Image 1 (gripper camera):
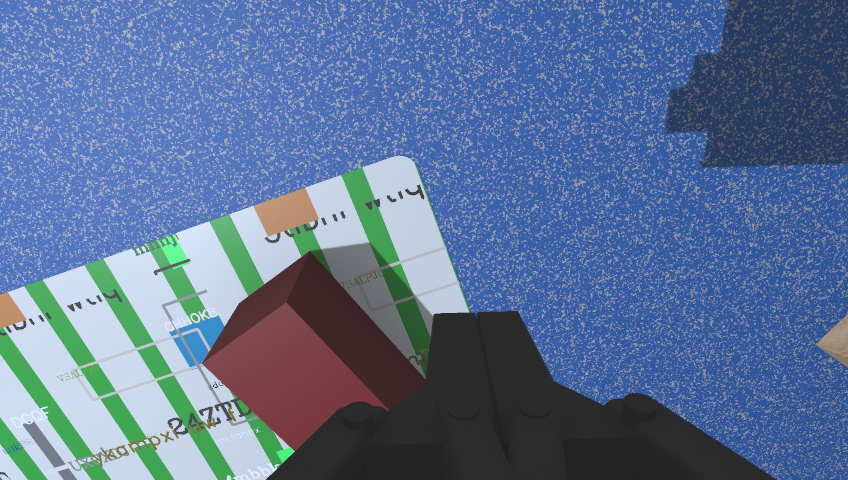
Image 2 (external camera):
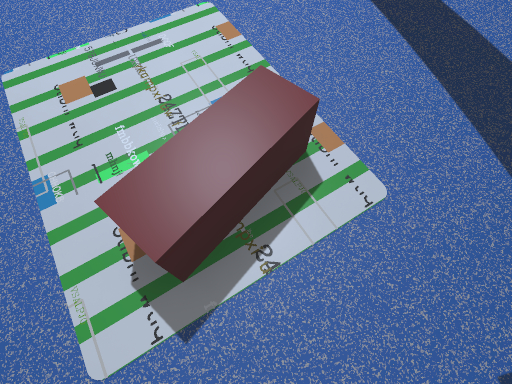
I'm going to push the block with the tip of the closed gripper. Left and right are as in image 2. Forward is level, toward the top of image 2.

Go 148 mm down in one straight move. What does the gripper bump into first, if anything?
Nothing
